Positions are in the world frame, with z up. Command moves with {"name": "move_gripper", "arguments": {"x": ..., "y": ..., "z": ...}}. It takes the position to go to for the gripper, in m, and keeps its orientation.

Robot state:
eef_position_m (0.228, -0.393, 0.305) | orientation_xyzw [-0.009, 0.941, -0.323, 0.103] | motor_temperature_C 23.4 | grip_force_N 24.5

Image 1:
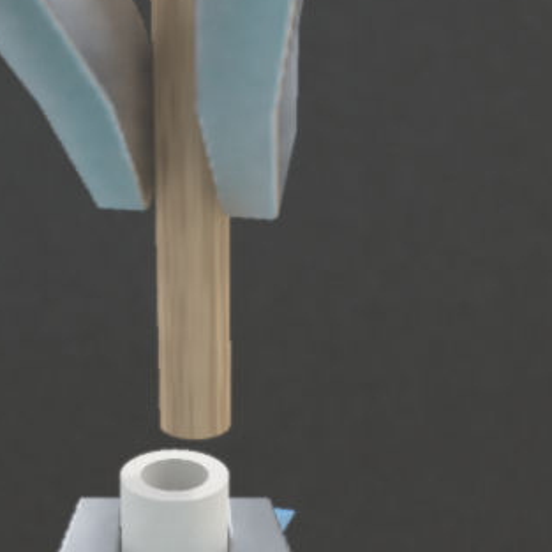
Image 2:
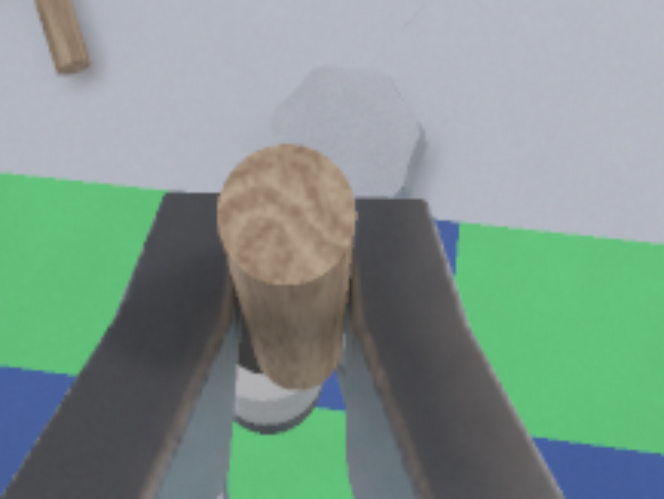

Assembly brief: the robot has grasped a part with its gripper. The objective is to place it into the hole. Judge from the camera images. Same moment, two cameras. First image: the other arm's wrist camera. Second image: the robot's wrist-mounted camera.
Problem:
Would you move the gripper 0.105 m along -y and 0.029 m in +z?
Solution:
{"name": "move_gripper", "arguments": {"x": 0.228, "y": -0.498, "z": 0.334}}
